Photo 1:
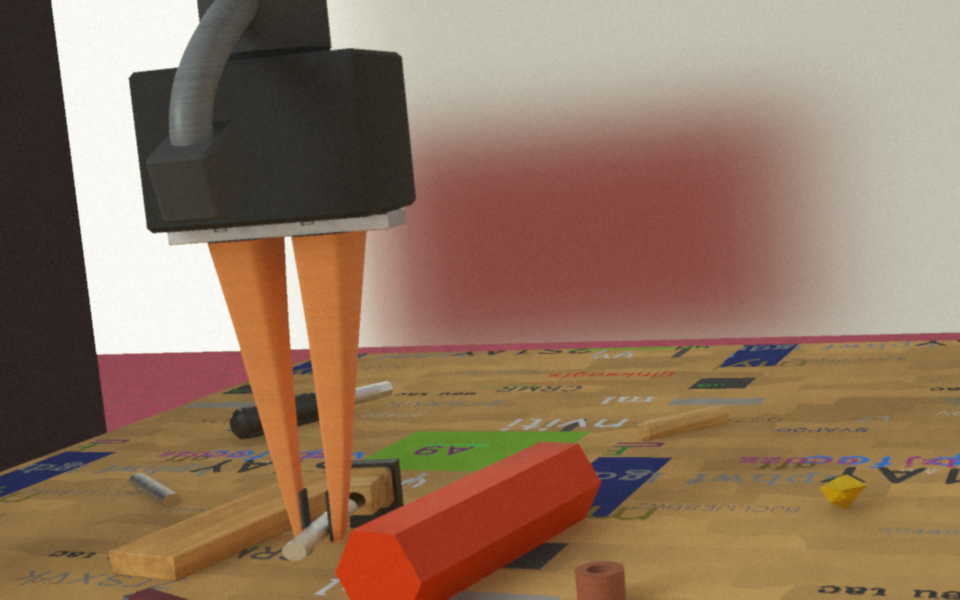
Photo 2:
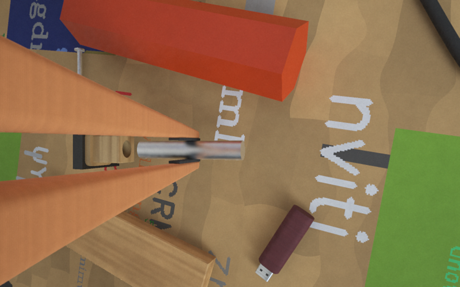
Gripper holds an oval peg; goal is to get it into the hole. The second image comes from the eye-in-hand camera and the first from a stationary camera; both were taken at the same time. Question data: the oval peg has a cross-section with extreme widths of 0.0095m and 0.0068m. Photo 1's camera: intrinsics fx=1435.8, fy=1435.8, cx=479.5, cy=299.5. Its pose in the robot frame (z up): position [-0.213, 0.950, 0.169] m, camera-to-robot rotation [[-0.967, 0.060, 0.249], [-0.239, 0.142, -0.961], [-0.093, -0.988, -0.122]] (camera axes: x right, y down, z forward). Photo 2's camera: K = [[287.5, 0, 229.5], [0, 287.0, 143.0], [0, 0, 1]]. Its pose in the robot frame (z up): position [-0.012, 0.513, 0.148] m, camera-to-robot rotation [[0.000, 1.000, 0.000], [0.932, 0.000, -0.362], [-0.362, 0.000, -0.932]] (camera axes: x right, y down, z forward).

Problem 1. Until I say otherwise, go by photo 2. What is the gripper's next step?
It's lined up and straight, so slide it straight in.
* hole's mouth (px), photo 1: (354, 500)
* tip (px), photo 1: (346, 507)
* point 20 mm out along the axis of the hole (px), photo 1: (338, 514)
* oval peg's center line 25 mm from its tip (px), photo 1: (325, 524)
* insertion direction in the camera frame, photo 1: [0.24, -0.14, 0.96]
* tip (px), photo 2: (141, 149)
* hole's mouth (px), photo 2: (127, 148)
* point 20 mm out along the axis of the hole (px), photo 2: (156, 149)
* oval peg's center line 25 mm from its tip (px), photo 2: (180, 149)
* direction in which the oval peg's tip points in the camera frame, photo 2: [-0.93, 0.00, 0.36]
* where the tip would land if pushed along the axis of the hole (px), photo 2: (127, 149)
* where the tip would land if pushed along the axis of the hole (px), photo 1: (354, 500)
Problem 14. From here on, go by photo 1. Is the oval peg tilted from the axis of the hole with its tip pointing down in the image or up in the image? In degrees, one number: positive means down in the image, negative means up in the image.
0
